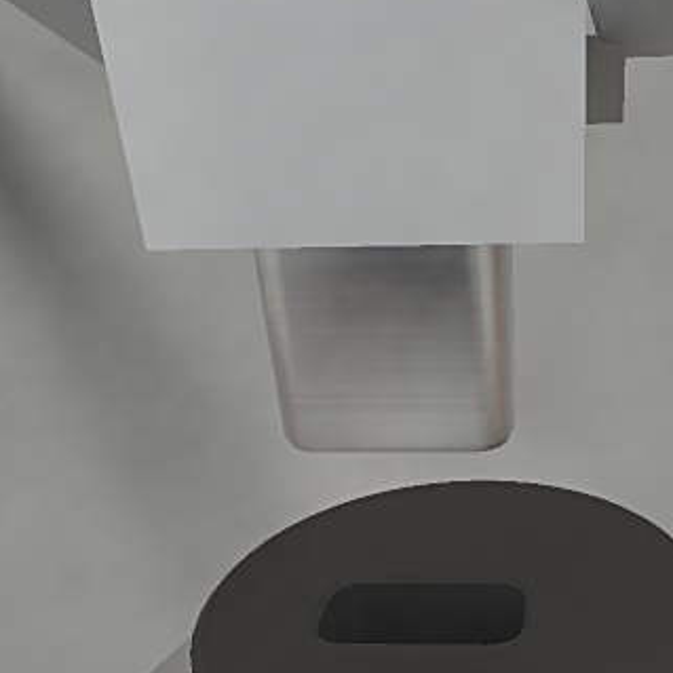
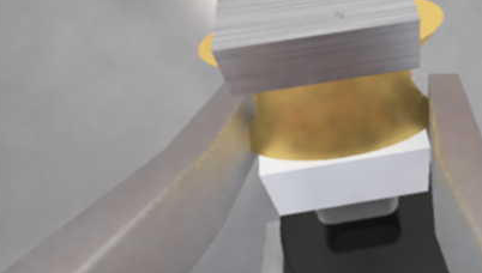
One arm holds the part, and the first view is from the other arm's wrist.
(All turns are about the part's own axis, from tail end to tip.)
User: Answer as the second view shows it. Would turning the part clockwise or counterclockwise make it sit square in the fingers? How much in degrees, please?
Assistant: Clockwise, 11°

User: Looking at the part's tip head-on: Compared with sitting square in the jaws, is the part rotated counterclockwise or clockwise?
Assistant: Clockwise

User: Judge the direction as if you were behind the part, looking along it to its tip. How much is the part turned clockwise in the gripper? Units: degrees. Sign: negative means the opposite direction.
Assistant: -11

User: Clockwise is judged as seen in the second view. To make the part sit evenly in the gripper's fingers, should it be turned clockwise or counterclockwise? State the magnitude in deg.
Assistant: Clockwise, 11°
